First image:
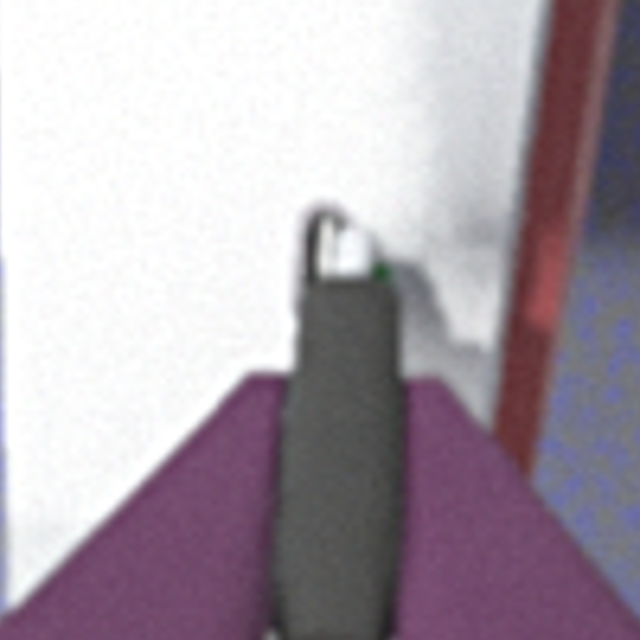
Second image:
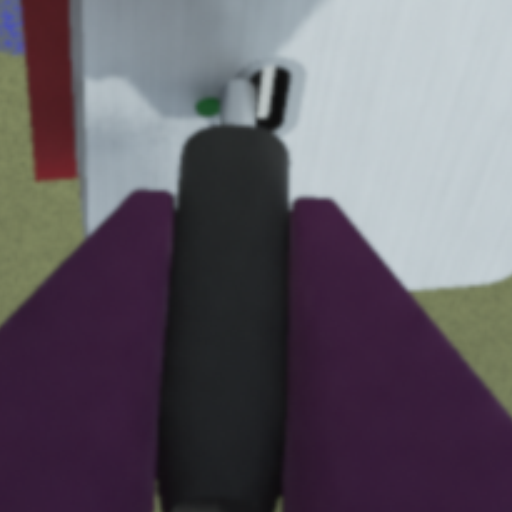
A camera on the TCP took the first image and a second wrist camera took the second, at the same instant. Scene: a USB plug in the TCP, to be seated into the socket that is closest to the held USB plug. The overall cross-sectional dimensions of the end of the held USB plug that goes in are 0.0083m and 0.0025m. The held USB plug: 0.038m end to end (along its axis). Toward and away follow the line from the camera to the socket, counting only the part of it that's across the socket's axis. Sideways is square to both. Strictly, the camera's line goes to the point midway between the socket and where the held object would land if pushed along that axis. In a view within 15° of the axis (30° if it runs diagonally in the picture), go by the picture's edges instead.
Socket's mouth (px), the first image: x=322, y=267
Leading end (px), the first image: x=351, y=272
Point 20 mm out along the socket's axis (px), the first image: x=263, y=368
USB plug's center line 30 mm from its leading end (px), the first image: x=336, y=573
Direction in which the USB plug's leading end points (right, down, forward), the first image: [0.07, -0.72, 0.69]
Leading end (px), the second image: x=236, y=122
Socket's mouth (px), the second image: x=267, y=101
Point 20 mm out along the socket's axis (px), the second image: x=305, y=346
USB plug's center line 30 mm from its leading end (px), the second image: x=221, y=434
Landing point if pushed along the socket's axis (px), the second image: x=234, y=106
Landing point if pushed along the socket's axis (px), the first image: x=354, y=266
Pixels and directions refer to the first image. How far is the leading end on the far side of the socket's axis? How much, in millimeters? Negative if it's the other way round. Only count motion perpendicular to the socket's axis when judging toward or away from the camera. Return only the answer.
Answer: -1.3
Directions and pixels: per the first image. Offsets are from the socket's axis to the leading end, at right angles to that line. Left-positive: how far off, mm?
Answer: -2.0 mm
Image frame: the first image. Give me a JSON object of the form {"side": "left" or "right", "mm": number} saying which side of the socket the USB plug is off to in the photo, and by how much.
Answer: {"side": "right", "mm": 2.0}
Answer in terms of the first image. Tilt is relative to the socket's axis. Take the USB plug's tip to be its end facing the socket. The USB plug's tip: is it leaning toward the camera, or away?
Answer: toward
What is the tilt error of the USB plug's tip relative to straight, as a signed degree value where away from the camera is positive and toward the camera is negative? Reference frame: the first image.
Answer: -13°
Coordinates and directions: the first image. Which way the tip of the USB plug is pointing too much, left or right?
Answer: It points too much to the left.
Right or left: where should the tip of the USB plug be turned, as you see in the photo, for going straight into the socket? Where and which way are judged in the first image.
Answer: right
